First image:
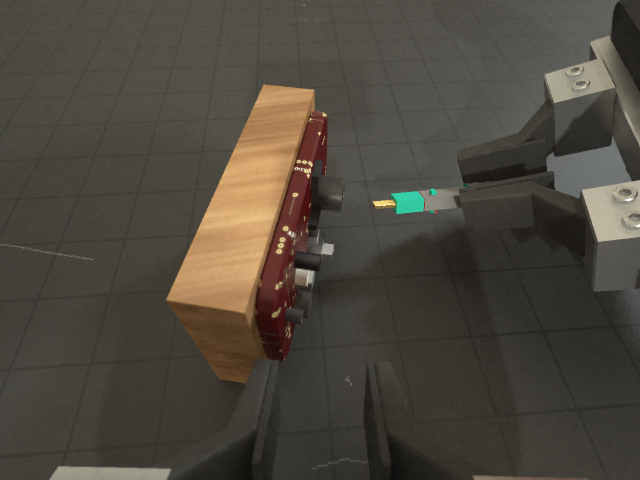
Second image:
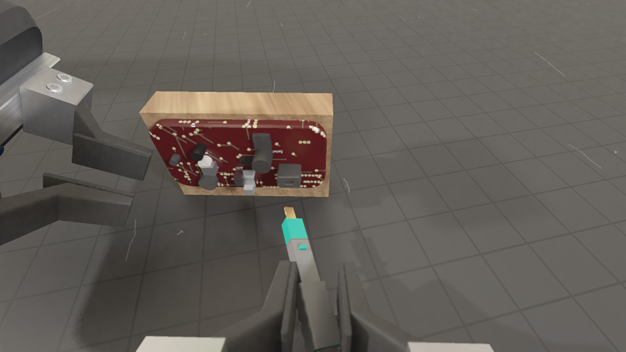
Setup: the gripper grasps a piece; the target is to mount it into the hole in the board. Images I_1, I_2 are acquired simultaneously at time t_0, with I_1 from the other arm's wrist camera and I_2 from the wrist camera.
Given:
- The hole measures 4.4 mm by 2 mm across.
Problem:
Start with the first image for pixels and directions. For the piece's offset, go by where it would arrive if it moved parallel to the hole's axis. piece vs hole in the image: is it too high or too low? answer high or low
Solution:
low
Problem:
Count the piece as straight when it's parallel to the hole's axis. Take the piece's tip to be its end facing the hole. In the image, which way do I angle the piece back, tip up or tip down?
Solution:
Tip up
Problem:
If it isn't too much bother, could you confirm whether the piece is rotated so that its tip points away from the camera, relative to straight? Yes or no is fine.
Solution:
No
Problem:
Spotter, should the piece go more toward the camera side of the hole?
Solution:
Yes
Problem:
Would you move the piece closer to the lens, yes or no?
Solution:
Yes
